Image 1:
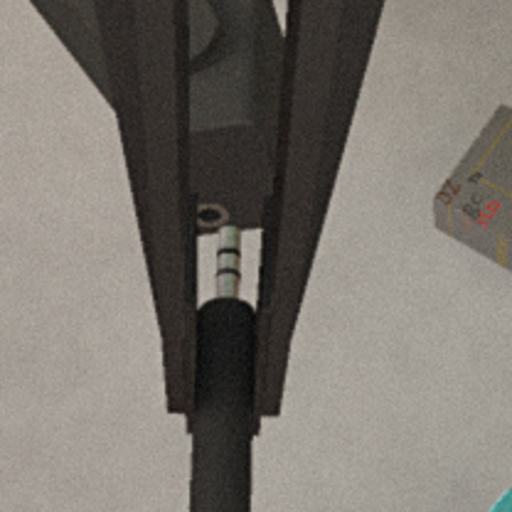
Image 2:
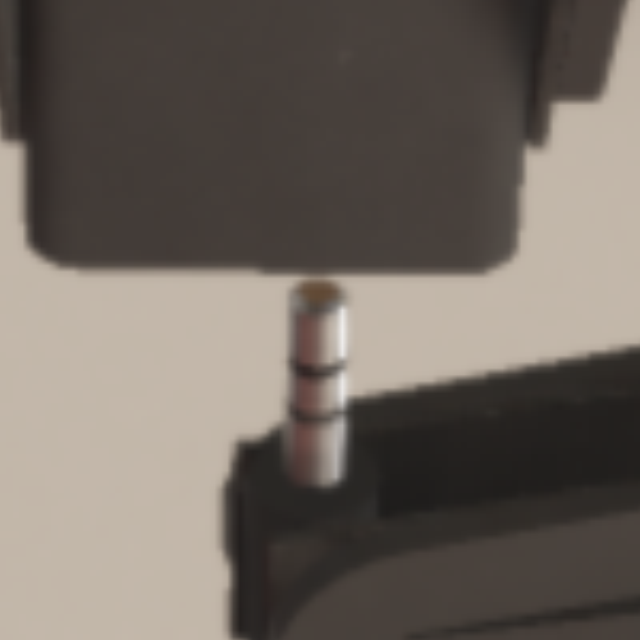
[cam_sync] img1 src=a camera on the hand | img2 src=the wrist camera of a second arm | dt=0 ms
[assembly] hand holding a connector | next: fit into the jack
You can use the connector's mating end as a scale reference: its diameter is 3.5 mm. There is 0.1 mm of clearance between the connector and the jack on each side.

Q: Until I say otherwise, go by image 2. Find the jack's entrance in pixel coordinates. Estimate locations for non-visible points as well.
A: x=133, y=189
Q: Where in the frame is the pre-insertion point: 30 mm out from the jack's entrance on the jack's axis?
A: x=140, y=598
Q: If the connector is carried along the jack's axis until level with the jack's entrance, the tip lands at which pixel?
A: x=323, y=128
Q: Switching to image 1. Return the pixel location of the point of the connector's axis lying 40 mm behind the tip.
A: x=220, y=484
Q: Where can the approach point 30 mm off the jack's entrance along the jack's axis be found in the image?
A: x=202, y=382
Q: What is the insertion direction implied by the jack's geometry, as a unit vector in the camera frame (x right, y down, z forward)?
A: [0.03, -0.89, 0.46]
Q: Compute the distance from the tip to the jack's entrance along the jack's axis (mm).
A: 11.3 mm
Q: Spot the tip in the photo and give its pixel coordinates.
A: x=229, y=230
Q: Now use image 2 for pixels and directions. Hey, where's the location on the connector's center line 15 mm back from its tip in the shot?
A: x=313, y=487
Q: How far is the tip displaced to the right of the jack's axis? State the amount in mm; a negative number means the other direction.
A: 10.3
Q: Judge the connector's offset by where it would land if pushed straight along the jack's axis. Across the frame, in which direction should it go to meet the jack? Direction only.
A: left
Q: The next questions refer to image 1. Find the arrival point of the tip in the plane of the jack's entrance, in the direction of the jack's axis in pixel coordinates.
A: x=231, y=170
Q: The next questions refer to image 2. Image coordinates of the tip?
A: x=318, y=290
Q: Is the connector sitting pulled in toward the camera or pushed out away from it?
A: Pushed out away from the camera, 5.8 mm.
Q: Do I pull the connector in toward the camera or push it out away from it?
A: Pull it in toward the camera, 5.8 mm.
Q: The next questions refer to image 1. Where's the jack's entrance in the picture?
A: x=209, y=215
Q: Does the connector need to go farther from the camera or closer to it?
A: Farther from the camera, by 11.4 mm.
